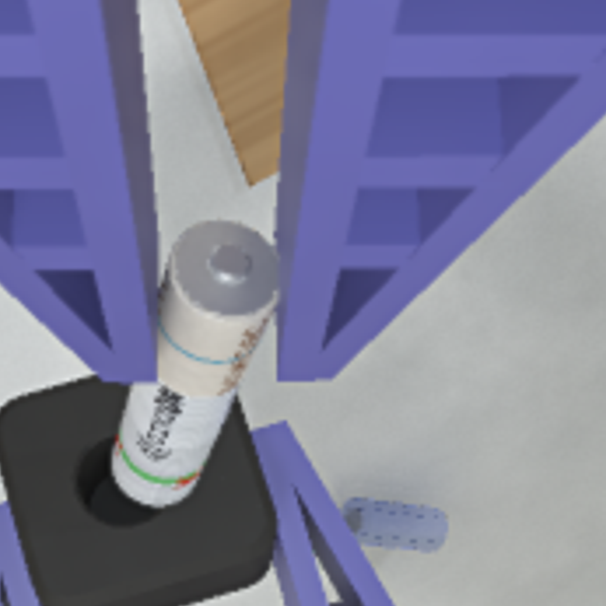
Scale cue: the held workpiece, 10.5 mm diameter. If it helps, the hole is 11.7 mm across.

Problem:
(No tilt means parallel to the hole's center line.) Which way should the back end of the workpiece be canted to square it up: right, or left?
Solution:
It should be canted left.
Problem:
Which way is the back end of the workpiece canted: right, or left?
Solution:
It's canted right.
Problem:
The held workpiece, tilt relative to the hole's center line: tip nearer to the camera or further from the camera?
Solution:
nearer
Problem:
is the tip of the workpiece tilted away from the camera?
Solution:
no
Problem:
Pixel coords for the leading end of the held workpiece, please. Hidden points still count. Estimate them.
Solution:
[154, 466]
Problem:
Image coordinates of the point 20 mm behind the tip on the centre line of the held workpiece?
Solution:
[182, 391]
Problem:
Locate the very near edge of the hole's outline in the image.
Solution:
[133, 522]
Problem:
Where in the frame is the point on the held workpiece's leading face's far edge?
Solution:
[146, 428]
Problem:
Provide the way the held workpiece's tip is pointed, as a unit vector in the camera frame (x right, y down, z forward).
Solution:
[-0.21, 0.31, 0.93]
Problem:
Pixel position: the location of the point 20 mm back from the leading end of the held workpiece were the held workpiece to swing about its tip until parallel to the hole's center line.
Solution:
[145, 406]
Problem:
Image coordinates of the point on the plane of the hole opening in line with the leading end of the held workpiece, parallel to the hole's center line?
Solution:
[156, 476]
